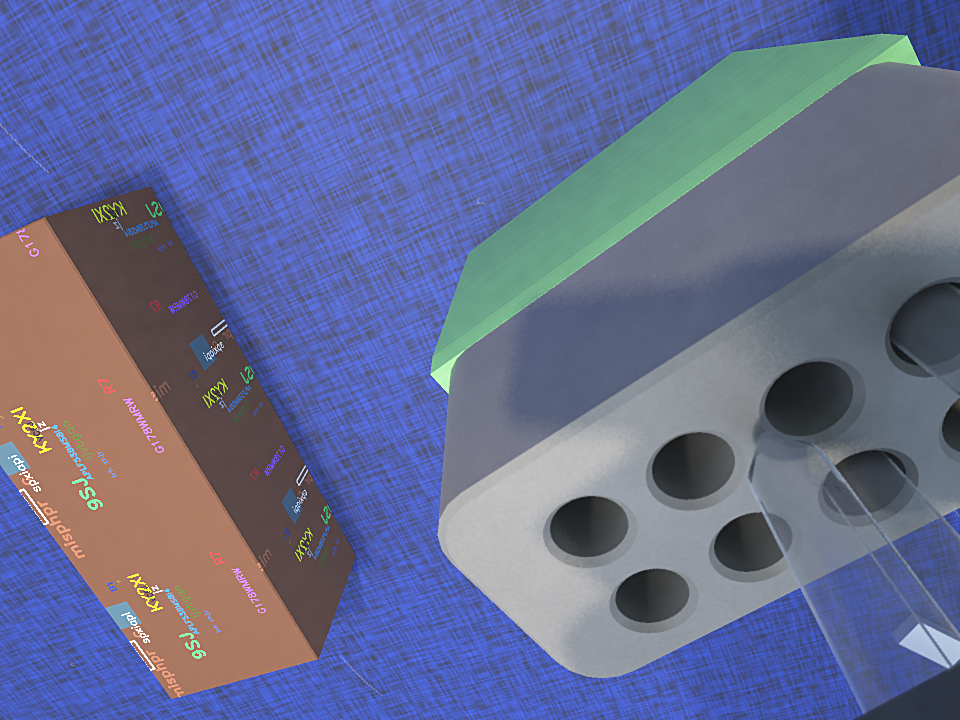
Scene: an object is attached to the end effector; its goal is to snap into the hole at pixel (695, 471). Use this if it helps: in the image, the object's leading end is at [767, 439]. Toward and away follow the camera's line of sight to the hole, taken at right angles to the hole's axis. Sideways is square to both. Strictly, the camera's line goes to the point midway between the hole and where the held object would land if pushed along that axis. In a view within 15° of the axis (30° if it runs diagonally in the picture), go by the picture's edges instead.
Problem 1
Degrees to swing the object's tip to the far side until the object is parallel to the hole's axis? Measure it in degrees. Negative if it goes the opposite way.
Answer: -5.8
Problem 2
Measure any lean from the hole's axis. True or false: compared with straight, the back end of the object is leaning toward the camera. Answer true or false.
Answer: true
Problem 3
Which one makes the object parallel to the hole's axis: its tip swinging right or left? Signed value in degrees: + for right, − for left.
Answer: -1.5
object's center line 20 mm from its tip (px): [813, 513]
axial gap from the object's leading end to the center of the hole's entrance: 0 mm
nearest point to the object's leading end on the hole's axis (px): [696, 472]
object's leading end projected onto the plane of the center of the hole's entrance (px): [766, 438]
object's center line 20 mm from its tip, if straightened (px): [822, 522]
